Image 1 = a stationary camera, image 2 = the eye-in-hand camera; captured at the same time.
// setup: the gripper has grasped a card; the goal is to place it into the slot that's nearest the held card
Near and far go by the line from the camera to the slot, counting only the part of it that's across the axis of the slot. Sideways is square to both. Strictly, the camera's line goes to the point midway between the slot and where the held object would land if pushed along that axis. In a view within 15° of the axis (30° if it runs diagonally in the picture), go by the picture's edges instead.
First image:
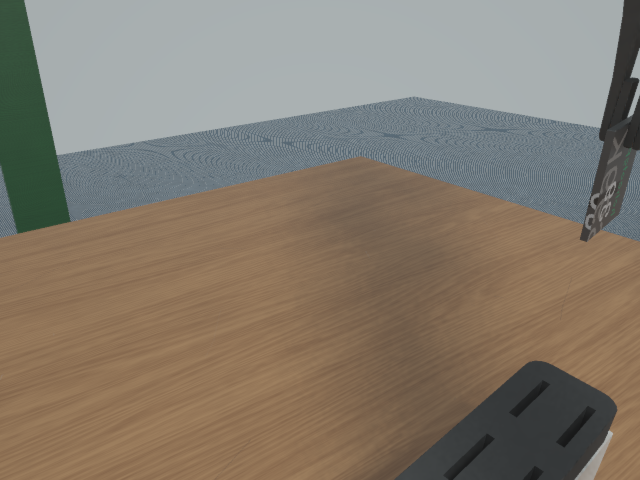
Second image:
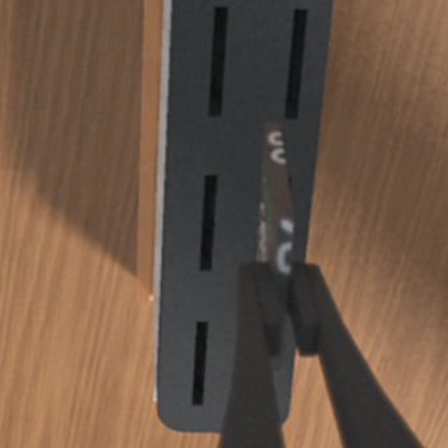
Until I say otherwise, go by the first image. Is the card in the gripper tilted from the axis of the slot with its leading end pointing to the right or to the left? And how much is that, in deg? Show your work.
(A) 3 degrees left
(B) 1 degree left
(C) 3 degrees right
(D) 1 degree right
Leading end at (600, 226)
30 mm back along its center line: (626, 127)
If it were straight, that would be at (633, 127)
The difference has a component of 6.5 px to the left
At about 4.15 px/mm, that's 6.5 / 4.15 = 1.6 mm
Its rear end leans asin(1.6 / 30) = 3° that way, so its leading end points to the right
Answer: C
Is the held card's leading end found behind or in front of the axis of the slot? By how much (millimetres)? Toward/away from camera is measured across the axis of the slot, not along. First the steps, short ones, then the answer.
The first image: leading end at (600, 226), slot at (530, 397)
The second image: leading end at (267, 191), slot at (217, 63)
Let g be the gap along the axis, d the offset away from the first image's camera, and s the offset to the right in the first image
s ≈ 3.8 mm
In the first image it looks 53.5 mm out along the axis: 0.78 g + 0.63 d - 0.01 s = 53.5
In the second image it looks 21.4 mm out along the axis: 0.29 g - 0.95 d - 0.04 s = 21.4
Solving: g = 69.8 mm, d = -1.4 mm
Answer: In front, 1.4 mm
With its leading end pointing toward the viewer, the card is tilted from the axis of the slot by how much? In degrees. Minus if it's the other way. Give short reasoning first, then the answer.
Leading end at (600, 226)
30 mm back along its center line: (626, 127)
If it were straight, that would be at (633, 127)
The difference has a component of 1.1 px toward the viewer
At about 0.91 px/mm, that's 1.1 / 0.91 = 1.2 mm
Its rear end leans asin(1.2 / 30) = 2° that way, so its leading end points away from the viewer
Answer: -2
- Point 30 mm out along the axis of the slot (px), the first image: (552, 330)
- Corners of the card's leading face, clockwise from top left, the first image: (579, 240), (611, 212), (618, 214), (587, 242)
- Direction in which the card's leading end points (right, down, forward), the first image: [0.00, 0.87, 0.49]
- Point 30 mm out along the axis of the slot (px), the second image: (226, 108)
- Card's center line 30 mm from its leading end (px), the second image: (279, 291)
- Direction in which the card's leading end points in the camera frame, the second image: [0.04, -0.49, 0.87]
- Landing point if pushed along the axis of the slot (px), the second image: (236, 63)
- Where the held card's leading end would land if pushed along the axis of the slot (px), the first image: (540, 404)
